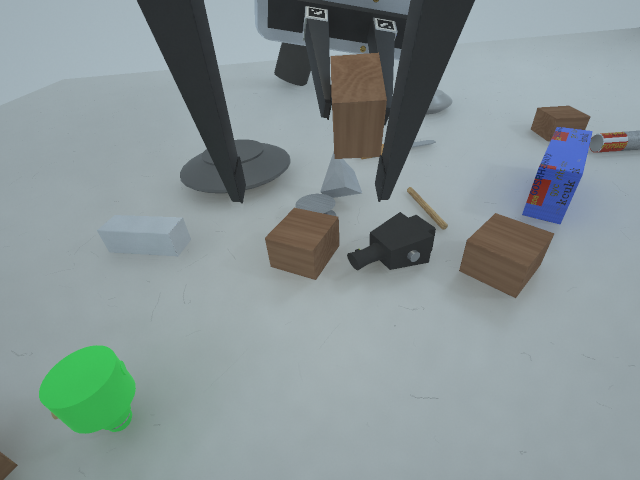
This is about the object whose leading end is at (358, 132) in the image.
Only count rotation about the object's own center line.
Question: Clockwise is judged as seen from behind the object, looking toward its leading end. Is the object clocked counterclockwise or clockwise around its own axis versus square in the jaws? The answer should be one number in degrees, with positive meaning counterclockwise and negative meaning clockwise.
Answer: -12.7

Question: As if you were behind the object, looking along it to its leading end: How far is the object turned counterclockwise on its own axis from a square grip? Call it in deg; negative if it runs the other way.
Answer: -12.7

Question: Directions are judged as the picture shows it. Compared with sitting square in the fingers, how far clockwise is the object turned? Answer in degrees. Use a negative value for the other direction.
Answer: -12.7
